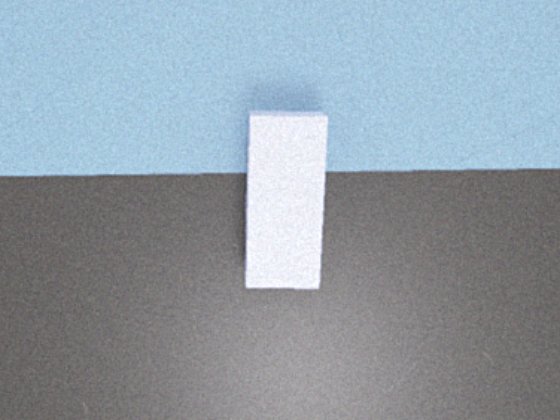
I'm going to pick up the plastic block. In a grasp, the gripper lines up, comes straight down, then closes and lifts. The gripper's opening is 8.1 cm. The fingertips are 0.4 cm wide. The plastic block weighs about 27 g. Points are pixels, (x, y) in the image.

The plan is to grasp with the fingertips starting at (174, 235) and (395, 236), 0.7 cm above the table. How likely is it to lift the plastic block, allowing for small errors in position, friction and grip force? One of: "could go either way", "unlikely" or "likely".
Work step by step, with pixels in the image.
Way in: clear.
The fingers overlap it by 1.1 cm from their tips.
Width at the pads: 2.5 cm
Once gripped, the pads press on it head-on.
Weight: about 27 g
Center of mass: (283, 199), 1.4 cm horizontally from the middle of where it's gripped
The pads can hold that.
Answer: likely
